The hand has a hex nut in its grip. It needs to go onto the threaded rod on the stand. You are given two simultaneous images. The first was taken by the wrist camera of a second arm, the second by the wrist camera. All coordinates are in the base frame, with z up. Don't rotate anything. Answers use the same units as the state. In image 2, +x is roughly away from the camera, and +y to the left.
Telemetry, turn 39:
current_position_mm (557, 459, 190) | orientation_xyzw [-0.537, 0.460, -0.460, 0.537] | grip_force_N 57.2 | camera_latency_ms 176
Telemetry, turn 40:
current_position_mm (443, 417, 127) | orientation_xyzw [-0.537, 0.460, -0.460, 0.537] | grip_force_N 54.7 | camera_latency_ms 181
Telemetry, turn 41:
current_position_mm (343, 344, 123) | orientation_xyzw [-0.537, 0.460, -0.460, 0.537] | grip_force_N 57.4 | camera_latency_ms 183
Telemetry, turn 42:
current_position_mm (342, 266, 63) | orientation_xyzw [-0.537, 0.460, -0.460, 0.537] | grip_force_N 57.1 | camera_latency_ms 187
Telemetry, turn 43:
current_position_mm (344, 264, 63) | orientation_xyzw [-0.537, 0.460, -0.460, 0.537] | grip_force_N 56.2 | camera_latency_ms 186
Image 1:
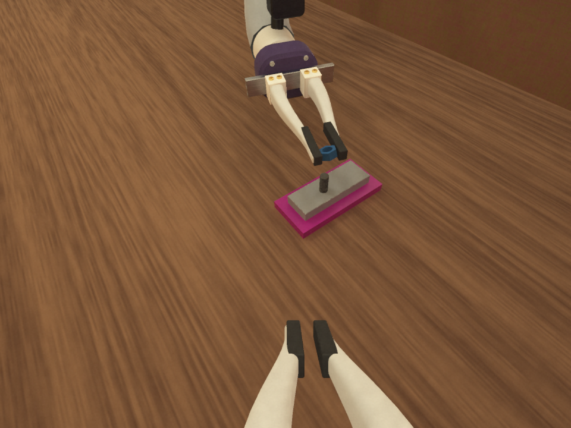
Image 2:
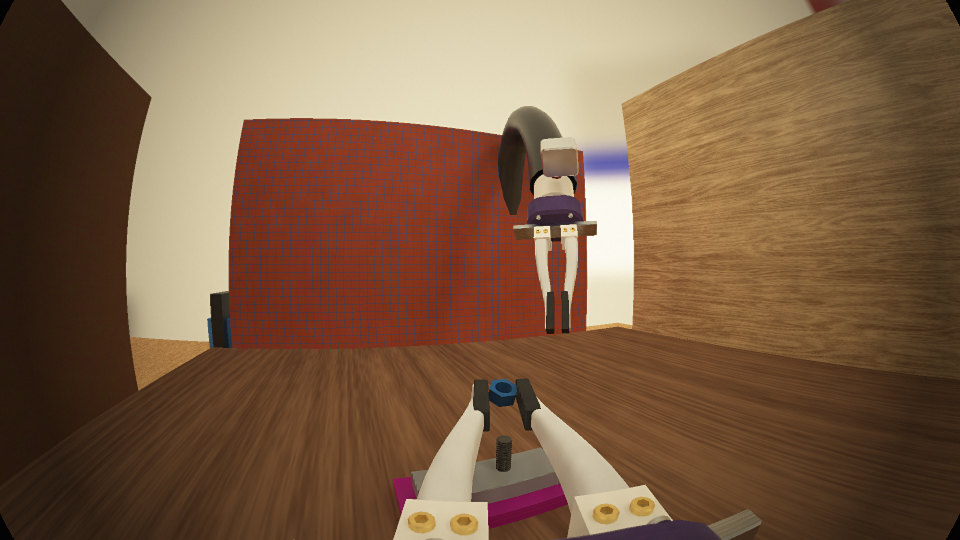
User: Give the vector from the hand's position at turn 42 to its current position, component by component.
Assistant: (2, -2, 0)

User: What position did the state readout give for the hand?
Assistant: (344, 264, 63)

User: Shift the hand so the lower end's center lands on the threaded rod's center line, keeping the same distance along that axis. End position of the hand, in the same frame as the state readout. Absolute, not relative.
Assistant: (343, 262, 63)

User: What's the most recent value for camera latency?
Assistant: 186 ms
